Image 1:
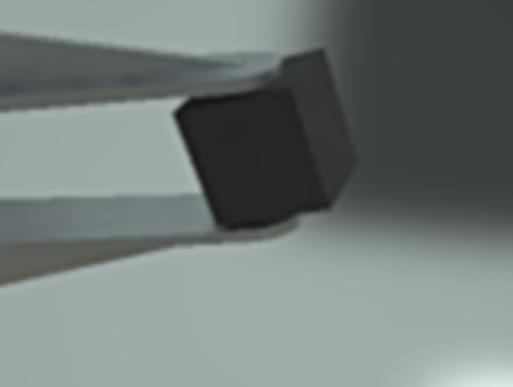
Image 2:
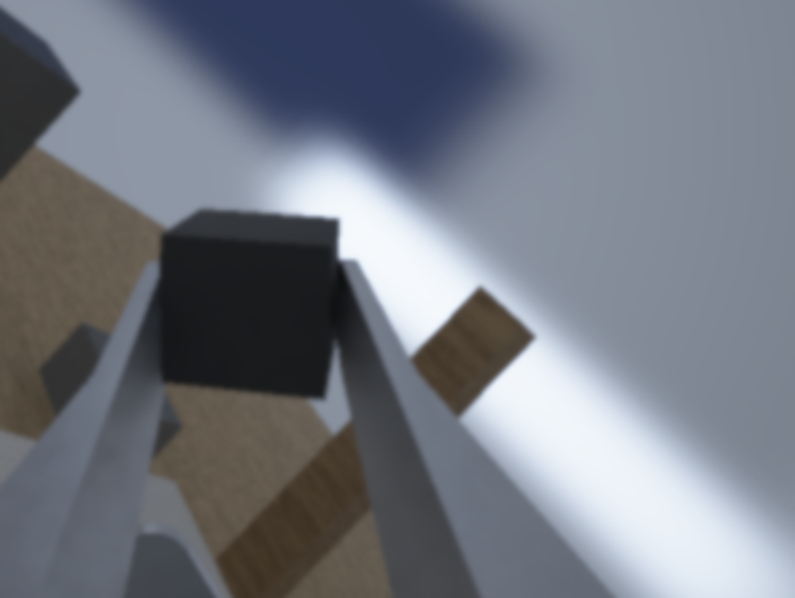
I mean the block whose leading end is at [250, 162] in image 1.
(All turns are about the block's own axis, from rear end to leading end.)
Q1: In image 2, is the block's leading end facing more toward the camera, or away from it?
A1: Away
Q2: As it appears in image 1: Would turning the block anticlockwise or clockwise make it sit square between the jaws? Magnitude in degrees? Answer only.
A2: 10° clockwise
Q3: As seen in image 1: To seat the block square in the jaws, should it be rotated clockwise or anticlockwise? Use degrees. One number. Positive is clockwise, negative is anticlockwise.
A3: +10
